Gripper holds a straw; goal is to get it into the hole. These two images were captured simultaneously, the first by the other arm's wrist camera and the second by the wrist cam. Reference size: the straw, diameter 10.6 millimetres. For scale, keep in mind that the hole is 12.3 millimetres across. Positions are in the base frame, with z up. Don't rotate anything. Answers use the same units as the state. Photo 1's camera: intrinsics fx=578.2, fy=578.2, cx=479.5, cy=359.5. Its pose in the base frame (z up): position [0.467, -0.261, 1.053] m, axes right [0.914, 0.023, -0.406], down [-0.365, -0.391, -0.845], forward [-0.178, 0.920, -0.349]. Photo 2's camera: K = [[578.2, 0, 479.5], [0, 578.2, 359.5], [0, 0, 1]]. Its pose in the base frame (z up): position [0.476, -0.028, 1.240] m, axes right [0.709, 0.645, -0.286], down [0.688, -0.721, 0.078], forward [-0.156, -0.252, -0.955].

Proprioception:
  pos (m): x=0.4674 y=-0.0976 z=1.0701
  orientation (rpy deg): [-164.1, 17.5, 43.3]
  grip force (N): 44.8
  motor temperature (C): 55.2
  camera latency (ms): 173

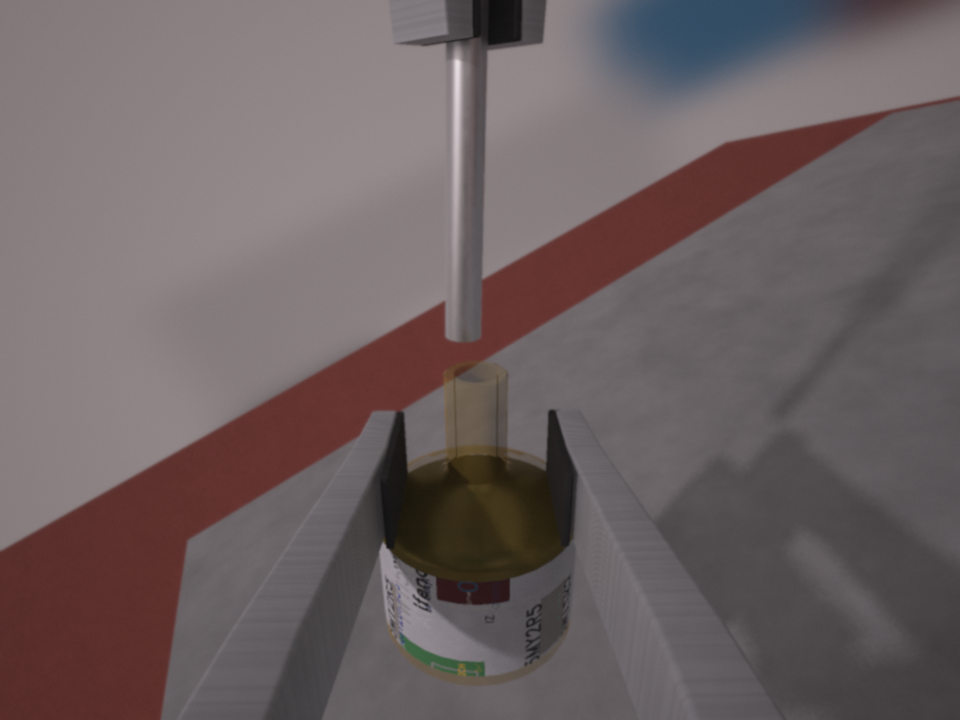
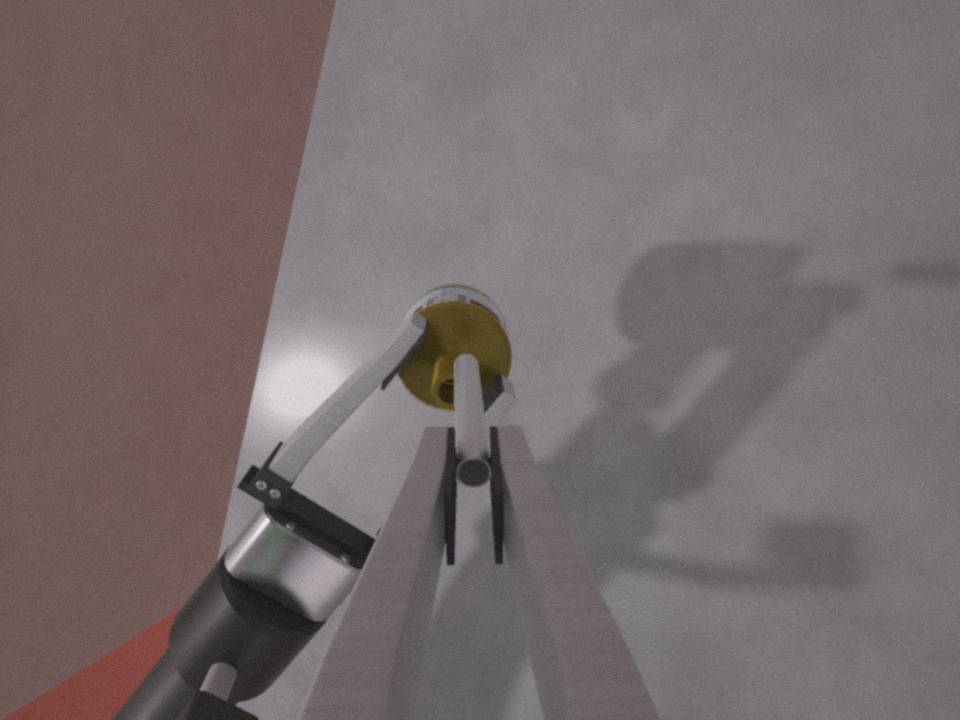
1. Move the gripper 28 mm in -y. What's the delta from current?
x=0.0000 y=-0.0280 z=0.0000
